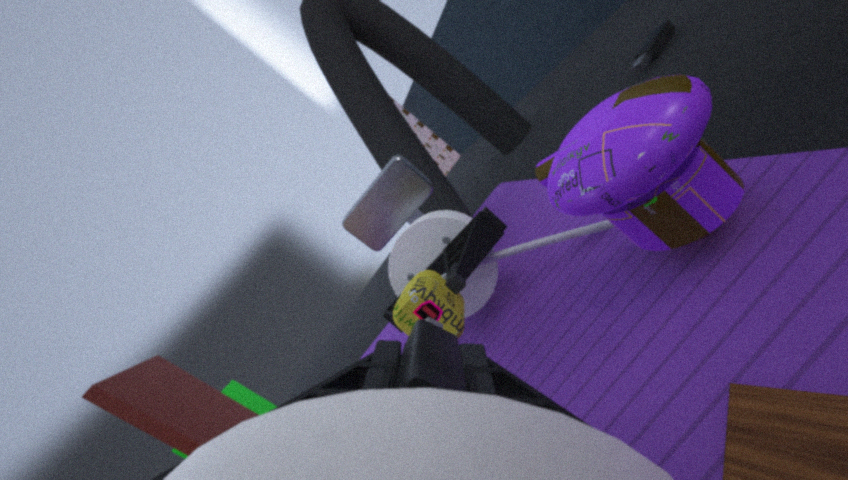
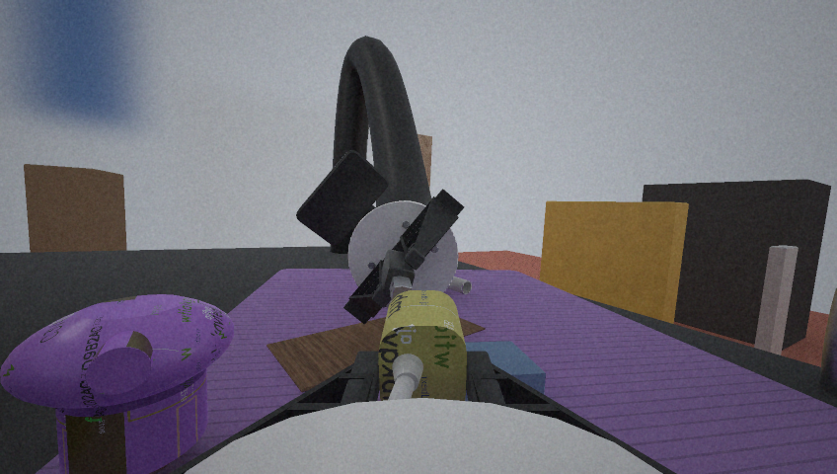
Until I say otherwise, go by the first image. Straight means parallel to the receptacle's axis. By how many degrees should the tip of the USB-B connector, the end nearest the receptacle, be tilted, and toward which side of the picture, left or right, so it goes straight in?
4° to the right

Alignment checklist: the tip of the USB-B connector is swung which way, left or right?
left

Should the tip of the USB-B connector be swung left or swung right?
It should be swung right.

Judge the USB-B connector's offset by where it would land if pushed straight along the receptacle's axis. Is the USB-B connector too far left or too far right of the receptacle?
right

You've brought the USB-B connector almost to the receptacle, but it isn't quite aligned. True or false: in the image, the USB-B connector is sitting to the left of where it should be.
False

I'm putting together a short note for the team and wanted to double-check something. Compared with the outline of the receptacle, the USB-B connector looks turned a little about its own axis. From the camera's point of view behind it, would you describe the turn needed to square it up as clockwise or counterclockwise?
Clockwise

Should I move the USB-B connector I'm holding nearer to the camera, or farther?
I should move it farther.

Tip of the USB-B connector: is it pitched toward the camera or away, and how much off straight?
Away, 8°
